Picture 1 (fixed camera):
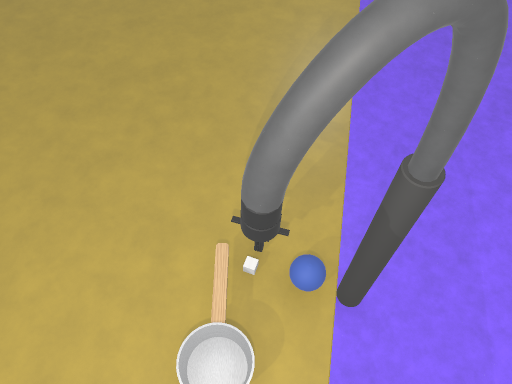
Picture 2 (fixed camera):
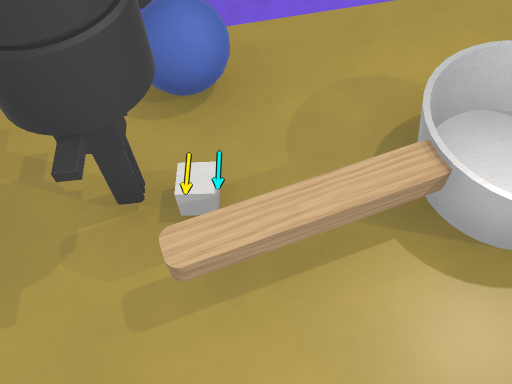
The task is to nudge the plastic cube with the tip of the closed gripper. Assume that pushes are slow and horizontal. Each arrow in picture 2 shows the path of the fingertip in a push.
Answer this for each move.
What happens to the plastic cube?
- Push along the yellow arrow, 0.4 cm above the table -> It slides, and turns counterclockwise by about 30° (seen from above).
